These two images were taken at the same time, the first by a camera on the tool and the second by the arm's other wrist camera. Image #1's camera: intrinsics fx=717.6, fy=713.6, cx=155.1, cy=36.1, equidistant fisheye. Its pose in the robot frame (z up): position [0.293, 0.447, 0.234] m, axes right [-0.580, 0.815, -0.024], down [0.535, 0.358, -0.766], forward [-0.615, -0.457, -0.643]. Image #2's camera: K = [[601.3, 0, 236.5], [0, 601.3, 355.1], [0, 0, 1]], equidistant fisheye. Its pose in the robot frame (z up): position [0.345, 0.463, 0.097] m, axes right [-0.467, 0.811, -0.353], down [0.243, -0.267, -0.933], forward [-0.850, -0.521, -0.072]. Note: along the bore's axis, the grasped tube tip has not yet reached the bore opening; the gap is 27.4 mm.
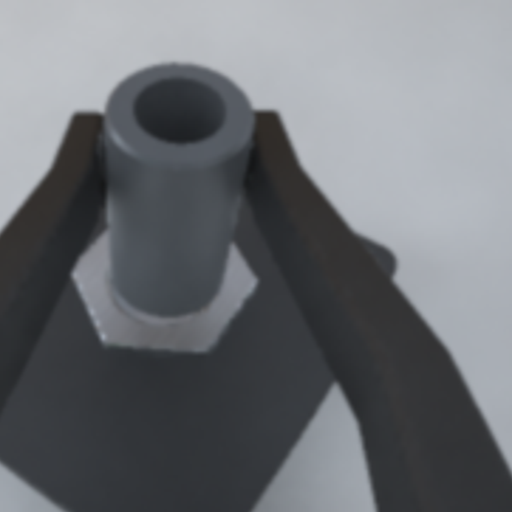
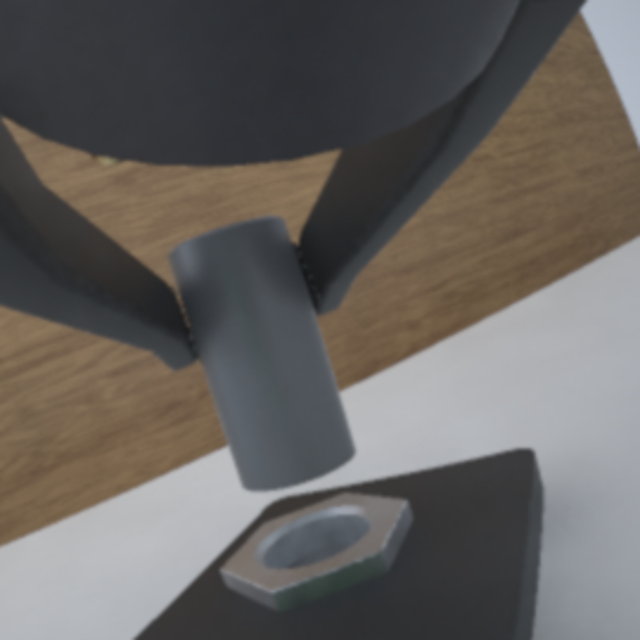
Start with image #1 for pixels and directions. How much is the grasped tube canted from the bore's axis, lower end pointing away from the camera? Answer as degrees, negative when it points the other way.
0

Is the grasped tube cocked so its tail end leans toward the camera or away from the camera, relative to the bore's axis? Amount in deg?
0 deg

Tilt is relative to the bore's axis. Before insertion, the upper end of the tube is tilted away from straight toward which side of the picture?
Right

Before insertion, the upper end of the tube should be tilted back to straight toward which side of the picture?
Left

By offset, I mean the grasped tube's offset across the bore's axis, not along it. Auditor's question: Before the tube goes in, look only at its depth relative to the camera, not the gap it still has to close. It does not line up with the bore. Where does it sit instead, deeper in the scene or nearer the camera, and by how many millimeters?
Nearer the camera, 13.8 mm
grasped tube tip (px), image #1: (167, 268)
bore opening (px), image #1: (163, 275)
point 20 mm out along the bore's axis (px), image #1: (162, 243)
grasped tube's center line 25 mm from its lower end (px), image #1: (171, 220)
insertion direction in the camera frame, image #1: [0.02, 0.77, 0.64]
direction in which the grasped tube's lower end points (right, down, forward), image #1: [-0.03, 0.77, 0.64]
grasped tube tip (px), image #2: (298, 466)
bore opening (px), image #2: (313, 535)
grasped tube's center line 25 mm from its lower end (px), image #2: (272, 383)
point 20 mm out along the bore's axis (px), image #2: (293, 480)
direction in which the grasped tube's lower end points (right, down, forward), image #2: [0.31, 0.95, 0.06]
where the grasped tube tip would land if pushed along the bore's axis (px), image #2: (328, 549)
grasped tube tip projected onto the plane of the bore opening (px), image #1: (168, 310)

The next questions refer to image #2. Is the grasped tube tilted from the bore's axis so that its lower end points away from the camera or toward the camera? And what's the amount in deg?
1 deg toward
